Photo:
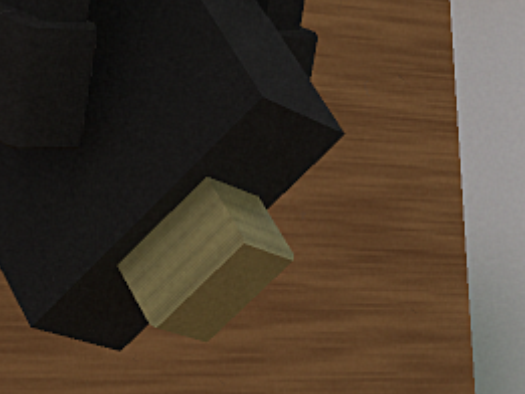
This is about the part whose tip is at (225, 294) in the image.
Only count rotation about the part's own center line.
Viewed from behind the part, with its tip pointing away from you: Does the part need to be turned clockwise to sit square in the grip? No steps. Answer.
Yes
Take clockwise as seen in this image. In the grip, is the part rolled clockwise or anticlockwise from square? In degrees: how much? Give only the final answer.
20° clockwise
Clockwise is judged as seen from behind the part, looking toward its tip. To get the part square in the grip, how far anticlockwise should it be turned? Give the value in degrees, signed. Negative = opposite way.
-20
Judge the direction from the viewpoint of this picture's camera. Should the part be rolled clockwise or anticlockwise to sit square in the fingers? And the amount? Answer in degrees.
20° anticlockwise
